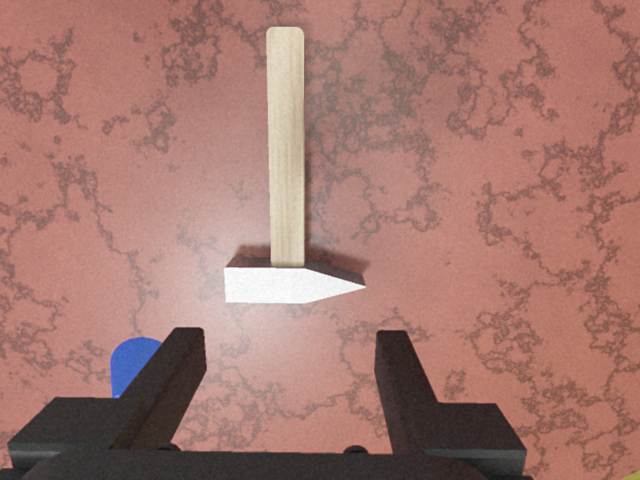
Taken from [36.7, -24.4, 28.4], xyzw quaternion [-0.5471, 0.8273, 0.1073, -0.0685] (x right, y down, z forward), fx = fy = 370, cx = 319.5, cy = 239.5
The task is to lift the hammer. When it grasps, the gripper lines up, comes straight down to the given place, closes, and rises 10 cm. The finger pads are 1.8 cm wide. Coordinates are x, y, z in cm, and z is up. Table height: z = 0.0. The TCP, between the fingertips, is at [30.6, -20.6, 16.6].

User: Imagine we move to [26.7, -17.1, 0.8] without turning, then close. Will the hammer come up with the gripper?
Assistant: No.

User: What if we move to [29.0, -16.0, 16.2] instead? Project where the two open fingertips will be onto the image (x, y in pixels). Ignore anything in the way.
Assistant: [125, 419] and [279, 421]

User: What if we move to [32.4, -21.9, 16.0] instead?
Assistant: [219, 285] and [387, 287]

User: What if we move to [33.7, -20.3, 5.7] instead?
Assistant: [232, 214] and [328, 216]
